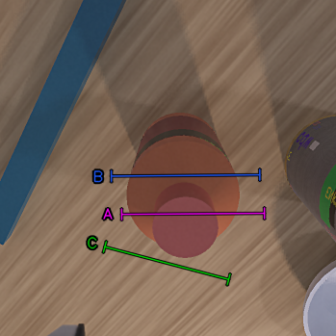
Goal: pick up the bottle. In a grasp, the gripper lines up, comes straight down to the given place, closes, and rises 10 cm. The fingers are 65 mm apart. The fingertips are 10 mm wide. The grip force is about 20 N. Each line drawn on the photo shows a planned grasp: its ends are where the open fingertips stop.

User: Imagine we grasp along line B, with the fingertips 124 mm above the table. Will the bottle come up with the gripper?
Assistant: No
